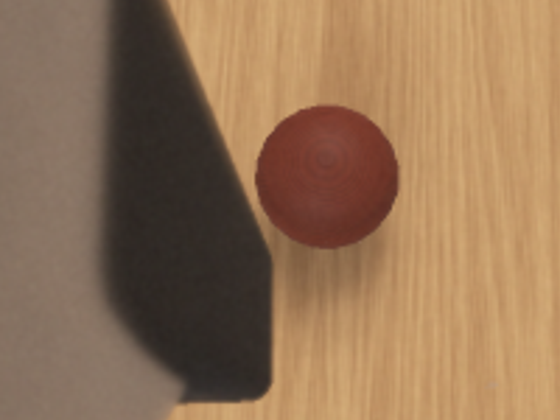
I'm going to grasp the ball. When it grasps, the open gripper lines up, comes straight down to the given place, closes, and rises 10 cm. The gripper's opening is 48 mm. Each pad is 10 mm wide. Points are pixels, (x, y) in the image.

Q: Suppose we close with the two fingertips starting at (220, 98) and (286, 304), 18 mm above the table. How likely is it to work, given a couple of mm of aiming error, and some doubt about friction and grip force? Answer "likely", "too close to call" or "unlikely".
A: unlikely
